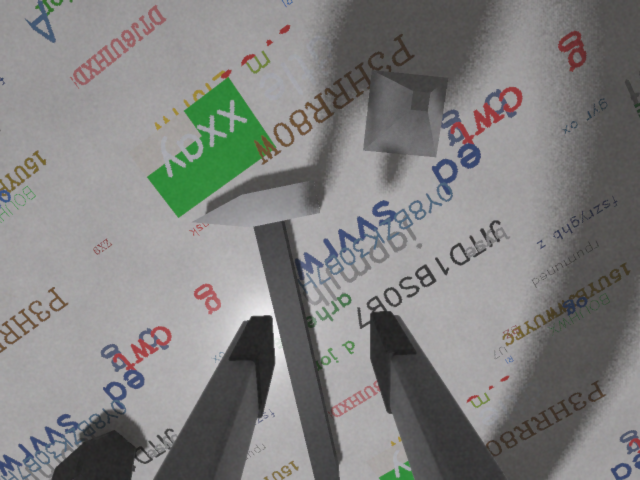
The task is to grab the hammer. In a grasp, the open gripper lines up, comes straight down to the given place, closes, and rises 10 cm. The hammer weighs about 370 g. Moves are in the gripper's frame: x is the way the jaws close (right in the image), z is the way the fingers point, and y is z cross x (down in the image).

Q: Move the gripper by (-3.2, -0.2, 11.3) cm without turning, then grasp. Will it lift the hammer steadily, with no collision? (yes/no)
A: yes
